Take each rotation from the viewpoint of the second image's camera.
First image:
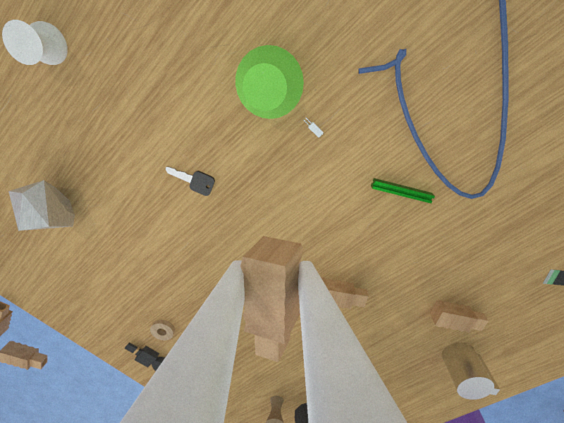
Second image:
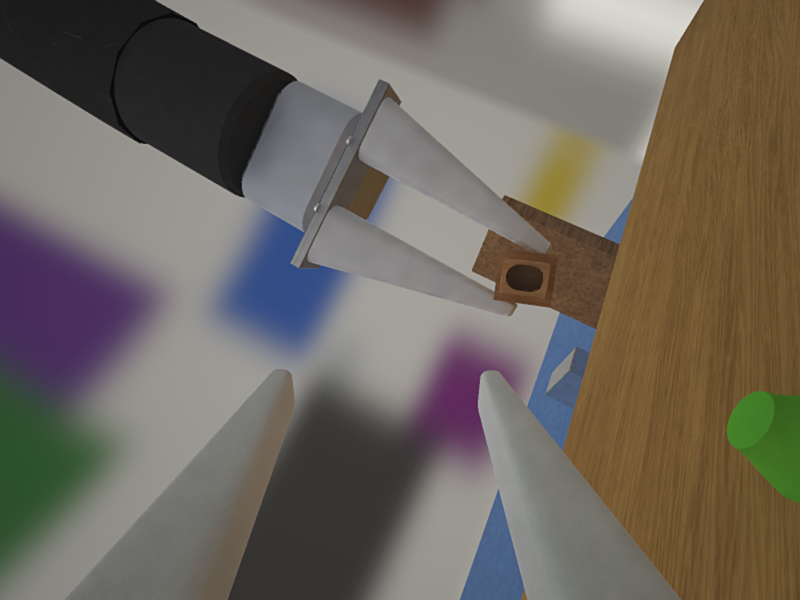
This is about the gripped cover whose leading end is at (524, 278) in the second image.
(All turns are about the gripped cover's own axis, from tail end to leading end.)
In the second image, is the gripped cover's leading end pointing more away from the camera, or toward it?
Toward
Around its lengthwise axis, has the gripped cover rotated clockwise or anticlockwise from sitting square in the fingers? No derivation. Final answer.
Anticlockwise
